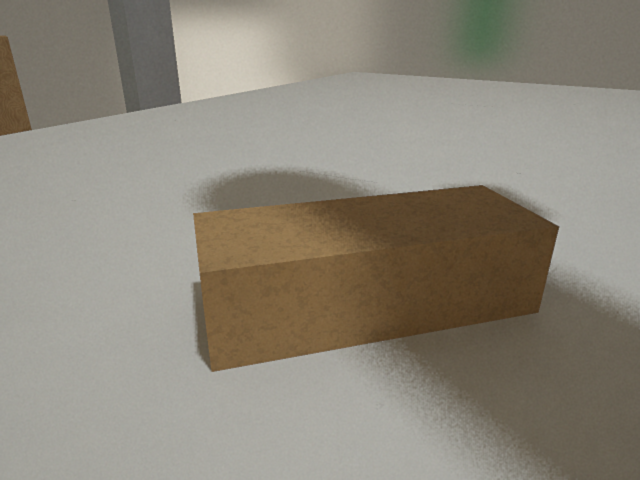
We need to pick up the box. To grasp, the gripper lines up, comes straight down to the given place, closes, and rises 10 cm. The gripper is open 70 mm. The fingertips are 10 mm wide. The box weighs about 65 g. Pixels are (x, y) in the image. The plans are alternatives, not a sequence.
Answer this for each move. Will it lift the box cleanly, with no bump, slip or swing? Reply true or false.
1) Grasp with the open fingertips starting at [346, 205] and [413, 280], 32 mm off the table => true
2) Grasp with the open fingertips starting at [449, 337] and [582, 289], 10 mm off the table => false
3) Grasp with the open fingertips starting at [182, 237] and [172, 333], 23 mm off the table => false
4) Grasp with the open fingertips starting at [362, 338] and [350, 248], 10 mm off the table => true
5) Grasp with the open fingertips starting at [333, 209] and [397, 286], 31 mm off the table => true
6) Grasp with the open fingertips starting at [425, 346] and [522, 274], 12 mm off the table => false
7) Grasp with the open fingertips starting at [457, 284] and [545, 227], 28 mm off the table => false
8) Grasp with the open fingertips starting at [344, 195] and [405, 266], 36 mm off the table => true
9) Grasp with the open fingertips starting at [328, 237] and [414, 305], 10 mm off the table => false
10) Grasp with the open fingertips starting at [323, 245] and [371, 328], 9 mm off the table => true
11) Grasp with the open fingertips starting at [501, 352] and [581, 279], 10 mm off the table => false
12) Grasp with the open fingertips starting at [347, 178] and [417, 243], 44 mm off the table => false
